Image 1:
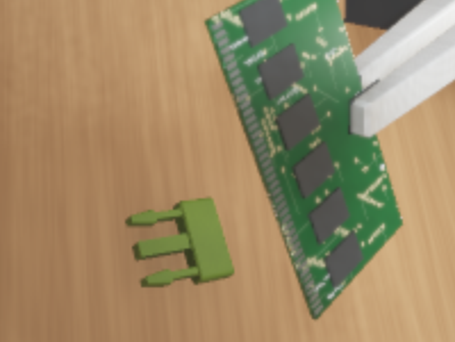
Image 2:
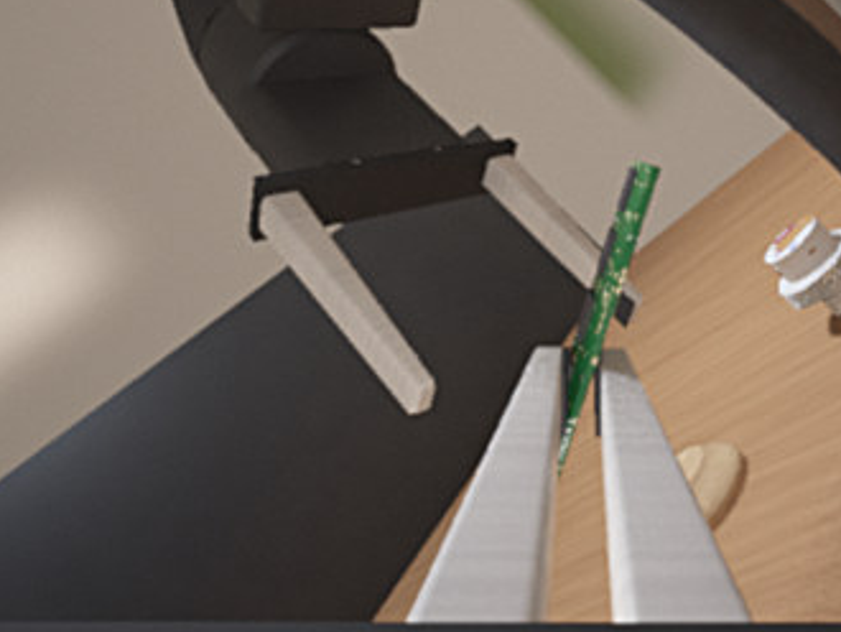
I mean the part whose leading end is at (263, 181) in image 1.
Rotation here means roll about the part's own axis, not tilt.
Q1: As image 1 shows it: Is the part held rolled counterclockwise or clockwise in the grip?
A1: counterclockwise
